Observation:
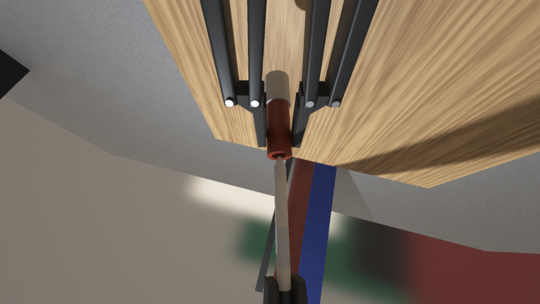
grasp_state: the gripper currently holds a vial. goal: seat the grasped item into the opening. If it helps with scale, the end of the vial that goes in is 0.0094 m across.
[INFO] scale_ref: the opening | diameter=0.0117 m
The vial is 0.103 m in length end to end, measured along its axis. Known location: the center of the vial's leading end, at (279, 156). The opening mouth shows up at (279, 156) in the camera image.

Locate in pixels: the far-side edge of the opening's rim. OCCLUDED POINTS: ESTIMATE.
(279, 159)
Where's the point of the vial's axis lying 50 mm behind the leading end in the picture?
(281, 225)
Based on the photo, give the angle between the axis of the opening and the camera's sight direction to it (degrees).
69°
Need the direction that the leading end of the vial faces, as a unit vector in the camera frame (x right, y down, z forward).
[-0.02, -0.97, 0.25]
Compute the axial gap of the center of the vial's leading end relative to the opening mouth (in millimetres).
0.3 mm
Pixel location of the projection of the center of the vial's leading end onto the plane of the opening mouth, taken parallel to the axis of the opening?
(279, 156)
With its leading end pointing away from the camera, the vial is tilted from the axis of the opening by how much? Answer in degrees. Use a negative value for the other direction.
-8
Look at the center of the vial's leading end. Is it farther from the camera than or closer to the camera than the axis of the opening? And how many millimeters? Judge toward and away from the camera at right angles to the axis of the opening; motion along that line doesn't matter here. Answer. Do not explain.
Farther, 0.4 mm
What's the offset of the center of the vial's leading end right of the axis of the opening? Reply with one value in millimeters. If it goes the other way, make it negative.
-0.2
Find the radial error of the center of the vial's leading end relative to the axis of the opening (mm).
0.4 mm
